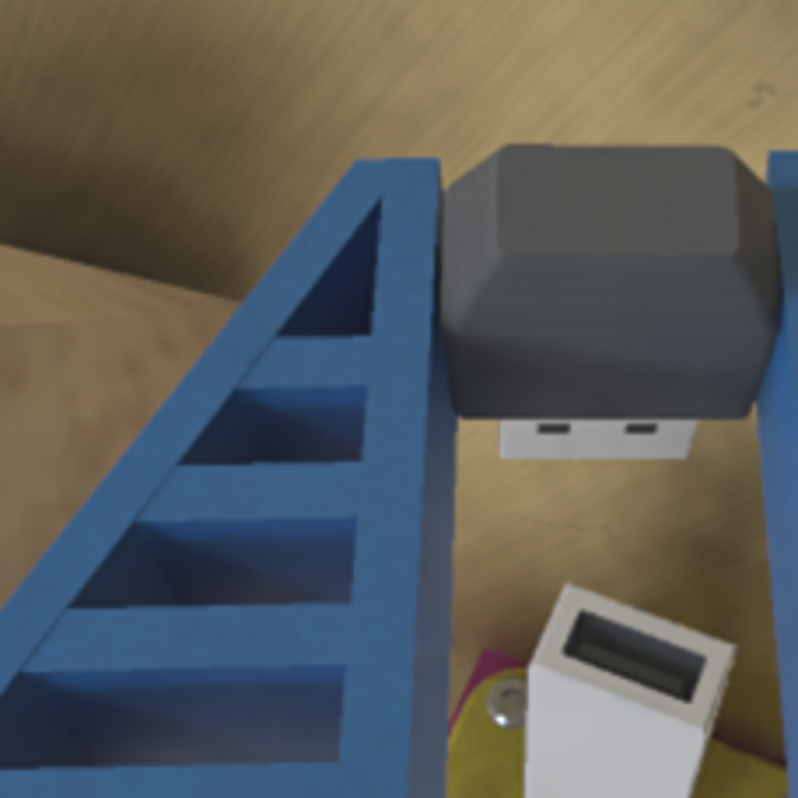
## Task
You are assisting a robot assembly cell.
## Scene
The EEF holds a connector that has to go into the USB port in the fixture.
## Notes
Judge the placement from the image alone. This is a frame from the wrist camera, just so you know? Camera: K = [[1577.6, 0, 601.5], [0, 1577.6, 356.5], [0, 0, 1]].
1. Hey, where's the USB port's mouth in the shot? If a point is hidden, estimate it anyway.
(634, 655)
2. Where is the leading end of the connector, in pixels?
(593, 426)
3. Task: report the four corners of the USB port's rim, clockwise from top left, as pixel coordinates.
(579, 607), (708, 657), (690, 704), (560, 654)
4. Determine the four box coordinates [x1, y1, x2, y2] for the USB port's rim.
[560, 607, 708, 704]
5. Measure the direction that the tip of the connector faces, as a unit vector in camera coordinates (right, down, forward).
[-0.04, 0.40, 0.92]
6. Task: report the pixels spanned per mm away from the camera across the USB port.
10.7
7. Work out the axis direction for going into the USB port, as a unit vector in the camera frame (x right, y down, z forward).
[-0.05, 0.54, 0.84]
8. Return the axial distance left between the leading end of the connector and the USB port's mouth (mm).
43 mm
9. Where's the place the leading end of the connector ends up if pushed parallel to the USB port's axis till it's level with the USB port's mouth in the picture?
(570, 677)
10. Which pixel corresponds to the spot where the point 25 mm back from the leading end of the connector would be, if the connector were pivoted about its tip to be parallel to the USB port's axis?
(617, 179)
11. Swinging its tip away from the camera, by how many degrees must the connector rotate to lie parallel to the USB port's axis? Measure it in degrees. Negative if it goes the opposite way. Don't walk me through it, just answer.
-9
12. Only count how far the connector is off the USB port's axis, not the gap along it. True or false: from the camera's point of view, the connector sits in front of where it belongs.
True
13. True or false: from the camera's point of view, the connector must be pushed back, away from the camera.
True
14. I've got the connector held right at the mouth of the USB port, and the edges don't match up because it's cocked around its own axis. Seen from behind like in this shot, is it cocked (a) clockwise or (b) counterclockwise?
b
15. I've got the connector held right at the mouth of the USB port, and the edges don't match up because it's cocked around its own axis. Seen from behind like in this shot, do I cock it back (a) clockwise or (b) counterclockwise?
a
